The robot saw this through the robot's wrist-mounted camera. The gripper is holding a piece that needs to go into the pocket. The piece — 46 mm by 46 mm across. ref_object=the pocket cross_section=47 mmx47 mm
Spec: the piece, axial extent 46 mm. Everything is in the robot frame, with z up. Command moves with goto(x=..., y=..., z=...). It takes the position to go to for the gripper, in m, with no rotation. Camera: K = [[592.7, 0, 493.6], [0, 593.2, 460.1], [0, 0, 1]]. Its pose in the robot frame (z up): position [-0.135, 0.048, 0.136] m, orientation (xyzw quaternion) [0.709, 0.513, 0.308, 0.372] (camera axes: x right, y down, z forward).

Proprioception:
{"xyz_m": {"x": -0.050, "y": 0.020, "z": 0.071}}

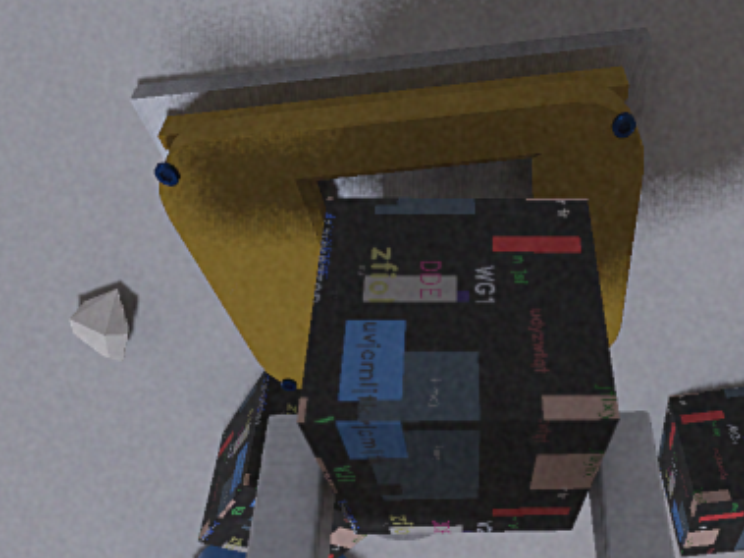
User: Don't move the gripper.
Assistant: goto(x=-0.050, y=0.020, z=0.071)

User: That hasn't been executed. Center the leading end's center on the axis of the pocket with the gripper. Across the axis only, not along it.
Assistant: goto(x=-0.044, y=0.012, z=0.071)
